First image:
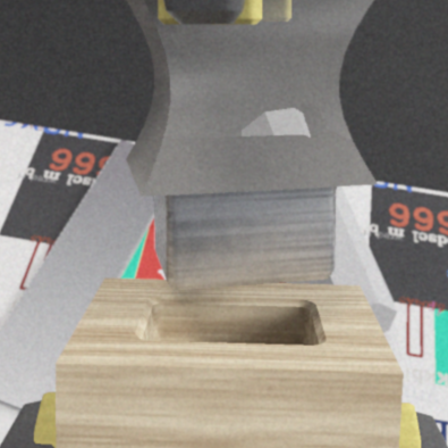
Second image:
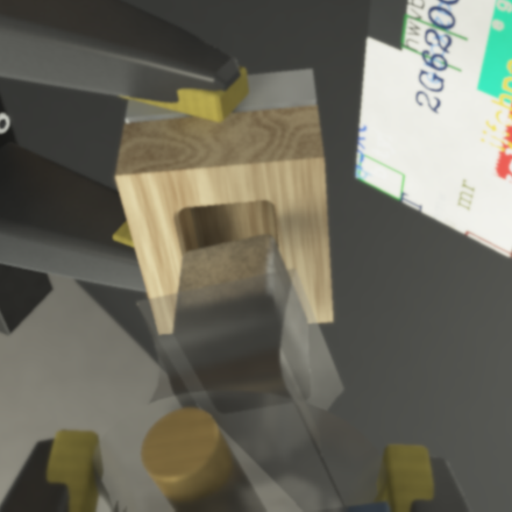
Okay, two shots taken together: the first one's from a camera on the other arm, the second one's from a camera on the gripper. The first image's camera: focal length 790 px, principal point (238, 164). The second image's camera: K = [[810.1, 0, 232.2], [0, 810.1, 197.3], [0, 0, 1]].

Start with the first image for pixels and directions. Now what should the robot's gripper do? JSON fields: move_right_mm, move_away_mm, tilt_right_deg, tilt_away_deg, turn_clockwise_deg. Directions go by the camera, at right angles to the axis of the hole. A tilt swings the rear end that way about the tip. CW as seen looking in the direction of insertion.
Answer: {"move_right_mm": -1.0, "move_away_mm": -2.0, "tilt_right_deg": 2, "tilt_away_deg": 2, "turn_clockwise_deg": 12}
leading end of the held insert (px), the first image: (241, 266)
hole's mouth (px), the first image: (231, 318)
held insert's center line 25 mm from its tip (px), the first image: (240, 56)
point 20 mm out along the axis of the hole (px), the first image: (236, 150)
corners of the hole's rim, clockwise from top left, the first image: (154, 296), (309, 301), (321, 343), (140, 337)
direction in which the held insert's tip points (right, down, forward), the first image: [0.00, 0.98, 0.18]
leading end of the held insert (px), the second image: (246, 286)
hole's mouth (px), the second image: (233, 254)
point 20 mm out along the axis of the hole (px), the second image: (232, 360)
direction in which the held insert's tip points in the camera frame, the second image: [0.04, -0.63, 0.77]
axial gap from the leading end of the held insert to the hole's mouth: 6 mm
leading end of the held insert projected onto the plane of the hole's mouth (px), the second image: (246, 258)
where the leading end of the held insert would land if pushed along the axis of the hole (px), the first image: (239, 313)
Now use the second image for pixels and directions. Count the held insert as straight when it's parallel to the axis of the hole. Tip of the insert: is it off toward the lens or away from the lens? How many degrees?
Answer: Away from the lens, 1.7°
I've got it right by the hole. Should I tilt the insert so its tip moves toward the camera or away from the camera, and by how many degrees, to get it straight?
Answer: Tip toward the camera, 1.7°
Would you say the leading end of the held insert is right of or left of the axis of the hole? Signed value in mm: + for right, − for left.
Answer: 2
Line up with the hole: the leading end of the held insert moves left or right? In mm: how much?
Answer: left, 2 mm
